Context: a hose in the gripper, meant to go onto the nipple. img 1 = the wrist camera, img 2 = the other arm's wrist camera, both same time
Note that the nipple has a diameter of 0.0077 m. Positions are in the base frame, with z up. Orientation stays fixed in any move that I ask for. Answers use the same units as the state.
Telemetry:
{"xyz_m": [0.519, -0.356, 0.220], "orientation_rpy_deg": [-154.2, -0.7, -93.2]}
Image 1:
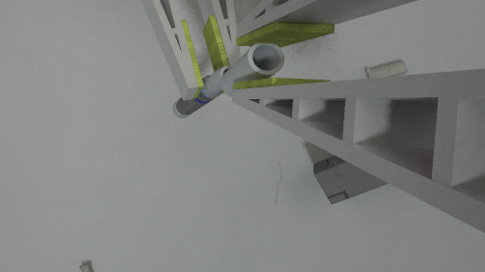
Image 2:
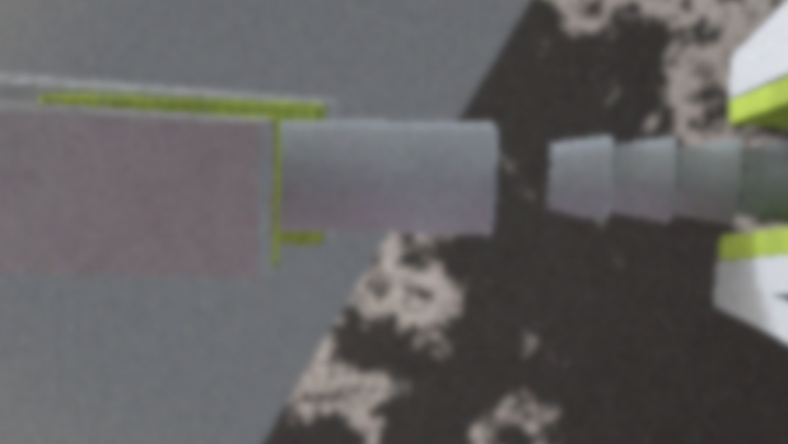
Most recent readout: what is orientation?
[-154.2, -0.7, -93.2]
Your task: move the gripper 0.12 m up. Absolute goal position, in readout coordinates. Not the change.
[0.519, -0.356, 0.340]
